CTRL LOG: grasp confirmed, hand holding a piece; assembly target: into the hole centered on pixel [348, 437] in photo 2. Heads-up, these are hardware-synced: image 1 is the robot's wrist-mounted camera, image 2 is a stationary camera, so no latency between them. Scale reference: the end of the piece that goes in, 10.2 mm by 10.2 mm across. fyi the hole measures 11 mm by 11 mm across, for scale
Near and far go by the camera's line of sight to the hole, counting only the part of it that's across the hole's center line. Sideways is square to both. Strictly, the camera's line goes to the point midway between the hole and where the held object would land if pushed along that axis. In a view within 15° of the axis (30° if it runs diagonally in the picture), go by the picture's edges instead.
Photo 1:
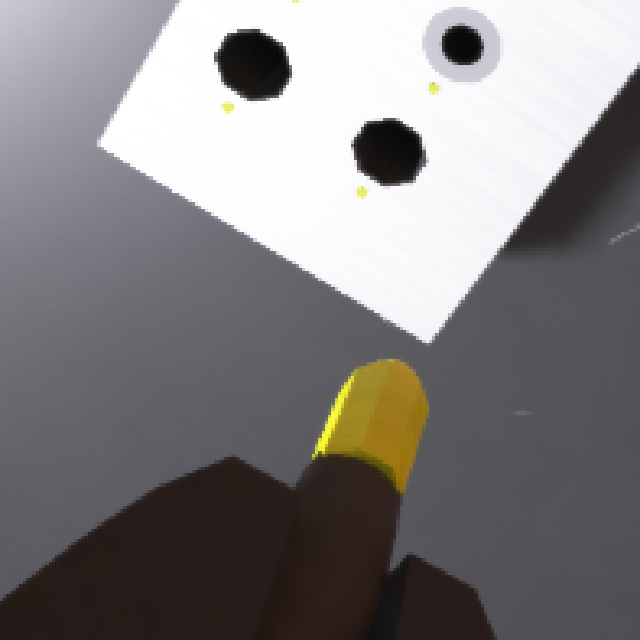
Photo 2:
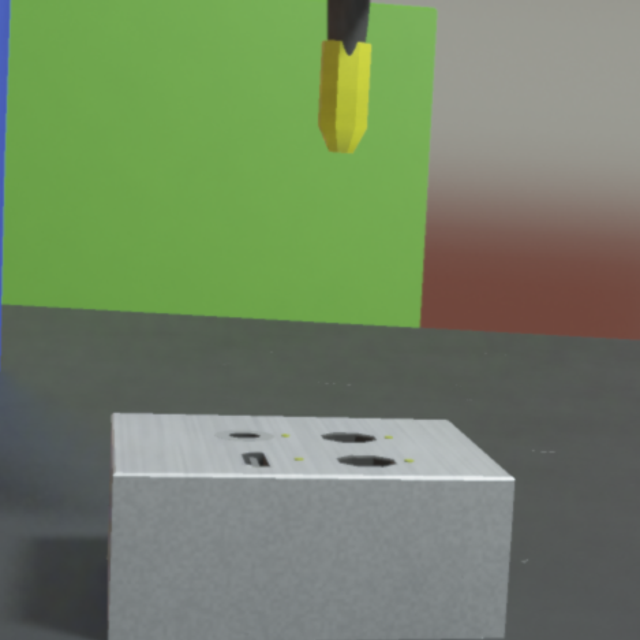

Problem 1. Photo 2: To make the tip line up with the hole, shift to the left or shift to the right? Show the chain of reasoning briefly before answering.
Tip at [340, 152], hole at [348, 437]
Gap along the axis ≈ 61.3 mm
Pushed straight in, it lands at [327, 426]
Its miss has a component of 21.9 px to the left
Scale that way ≈ 4.52 px/mm
Offset = 21.9 / 4.52 = 4.8 mm
=> right

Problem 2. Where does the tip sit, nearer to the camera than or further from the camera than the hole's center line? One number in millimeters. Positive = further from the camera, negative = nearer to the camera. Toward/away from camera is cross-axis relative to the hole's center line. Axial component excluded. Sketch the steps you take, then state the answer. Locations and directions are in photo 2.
Photo 2: tip at [340, 152], hole at [348, 437]
Photo 1: tip at [393, 376], hole at [389, 152]
Let g be the gap along the axis, d the offset away from photo 2's camera, and s the offset to the right in photo 2
s ≈ -4.8 mm
In photo 2 it looks 62.4 mm out along the axis: 0.98 g + 0.19 d = 62.4
In photo 1 it looks 12.7 mm across the axis (right is positive): 0.96 d - 0.27 s = 12.7
Solving: g = 61.4 mm, d = 11.9 mm
=> 11.9
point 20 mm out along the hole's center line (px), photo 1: [364, 203]
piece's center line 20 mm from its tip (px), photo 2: [345, 60]
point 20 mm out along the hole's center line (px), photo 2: [353, 347]
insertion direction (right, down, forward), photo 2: [-0.07, 0.99, 0.15]
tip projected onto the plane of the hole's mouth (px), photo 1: [463, 180]
